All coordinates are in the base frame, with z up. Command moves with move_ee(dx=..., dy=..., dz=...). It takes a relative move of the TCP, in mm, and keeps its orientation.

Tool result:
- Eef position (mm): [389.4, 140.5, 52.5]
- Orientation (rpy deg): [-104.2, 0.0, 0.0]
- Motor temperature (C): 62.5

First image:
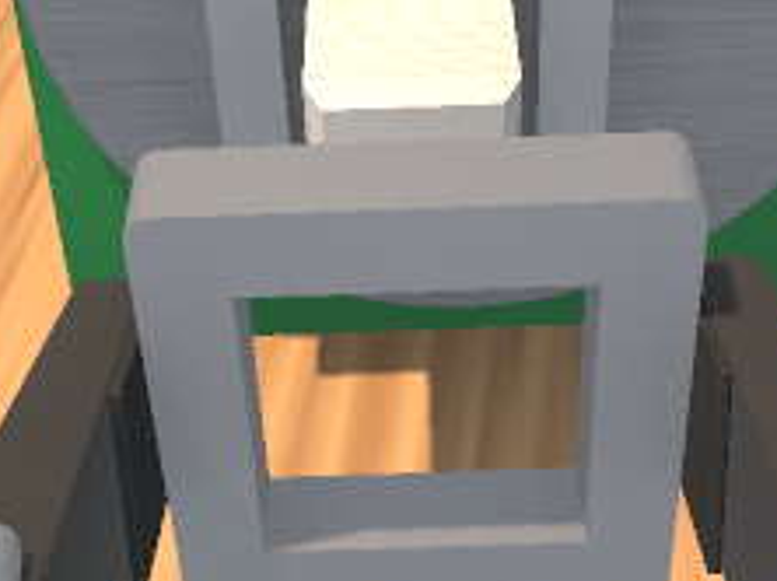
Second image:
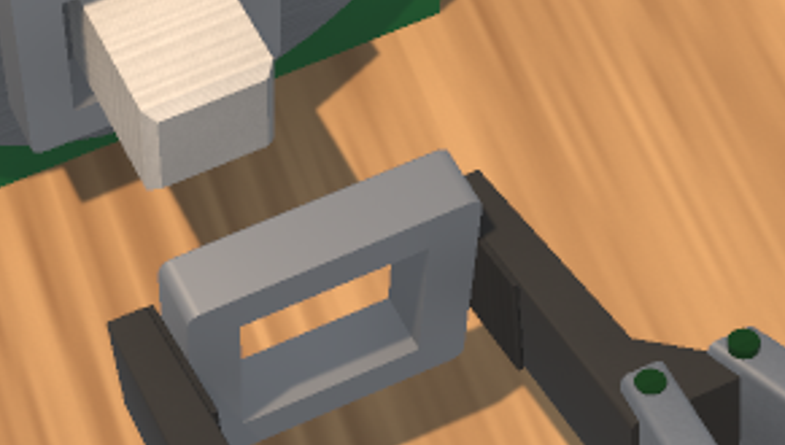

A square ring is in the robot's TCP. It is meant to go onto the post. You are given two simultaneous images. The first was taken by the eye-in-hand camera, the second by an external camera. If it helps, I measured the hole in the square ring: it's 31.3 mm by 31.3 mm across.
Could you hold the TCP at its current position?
move_ee(dx=0.0, dy=0.0, dz=0.0)
